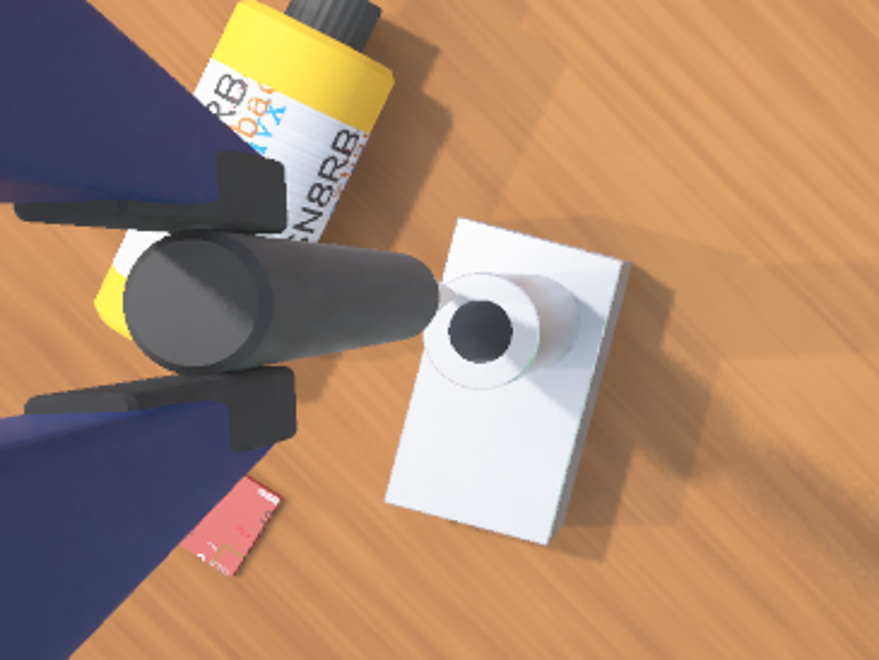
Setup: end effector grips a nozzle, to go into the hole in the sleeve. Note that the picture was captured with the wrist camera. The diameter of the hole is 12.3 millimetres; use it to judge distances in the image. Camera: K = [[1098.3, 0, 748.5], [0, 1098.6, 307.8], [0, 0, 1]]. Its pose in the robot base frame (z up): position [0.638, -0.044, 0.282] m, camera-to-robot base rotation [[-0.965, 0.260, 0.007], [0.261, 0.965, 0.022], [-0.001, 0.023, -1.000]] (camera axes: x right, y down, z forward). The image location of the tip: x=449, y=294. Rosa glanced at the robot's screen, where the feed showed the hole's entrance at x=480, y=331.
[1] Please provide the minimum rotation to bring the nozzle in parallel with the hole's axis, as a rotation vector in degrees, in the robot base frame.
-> [1, 3, 0]
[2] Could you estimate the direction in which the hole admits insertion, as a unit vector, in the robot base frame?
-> [0.00, 0.00, -1.00]
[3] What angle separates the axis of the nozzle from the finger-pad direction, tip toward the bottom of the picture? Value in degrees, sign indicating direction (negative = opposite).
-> 0
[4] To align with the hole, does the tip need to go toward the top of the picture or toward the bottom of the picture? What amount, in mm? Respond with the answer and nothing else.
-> 7.0 mm down
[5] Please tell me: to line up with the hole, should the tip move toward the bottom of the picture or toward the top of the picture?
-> Down
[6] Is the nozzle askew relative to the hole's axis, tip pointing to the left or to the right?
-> Left
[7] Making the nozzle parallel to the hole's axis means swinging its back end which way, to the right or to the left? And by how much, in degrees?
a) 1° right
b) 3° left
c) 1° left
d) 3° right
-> b
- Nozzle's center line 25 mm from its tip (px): x=415, y=296
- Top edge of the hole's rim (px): x=480, y=299
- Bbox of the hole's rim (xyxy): [448, 299, 512, 363]
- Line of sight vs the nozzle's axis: 12°
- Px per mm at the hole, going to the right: 5.2
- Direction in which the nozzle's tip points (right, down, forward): [-0.05, -0.02, 1.00]
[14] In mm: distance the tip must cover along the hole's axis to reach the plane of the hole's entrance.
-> Hard to tell from nearly end-on: roughly 0 to 6 mm. A side view would settle it.
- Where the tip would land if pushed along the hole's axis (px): x=451, y=294
